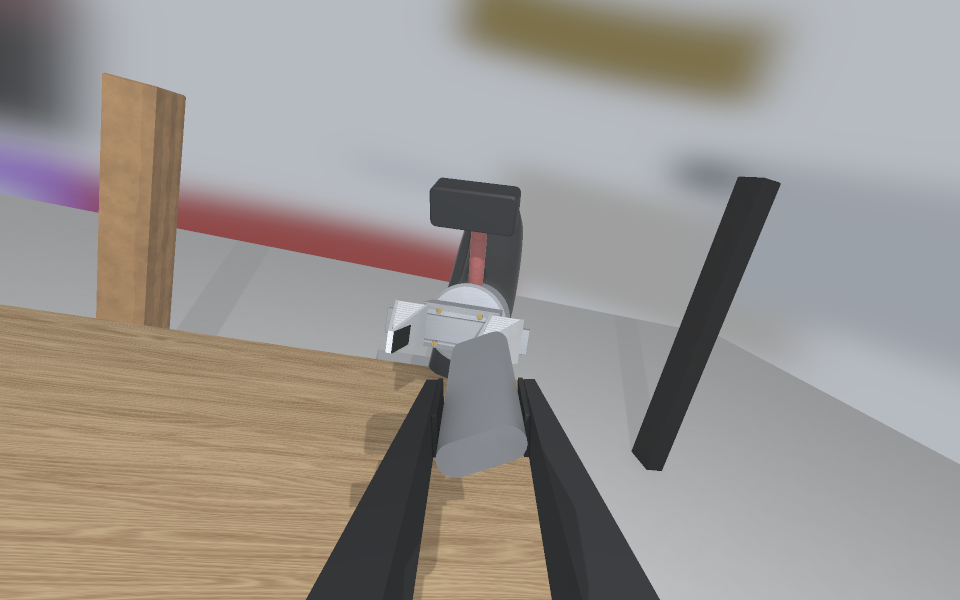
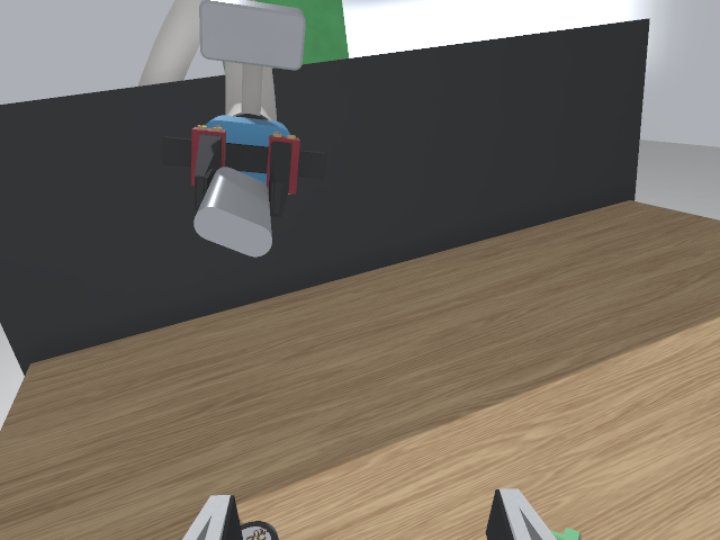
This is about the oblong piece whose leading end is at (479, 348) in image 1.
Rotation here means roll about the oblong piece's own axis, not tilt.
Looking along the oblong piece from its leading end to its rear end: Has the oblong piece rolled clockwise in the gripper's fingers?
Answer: Yes
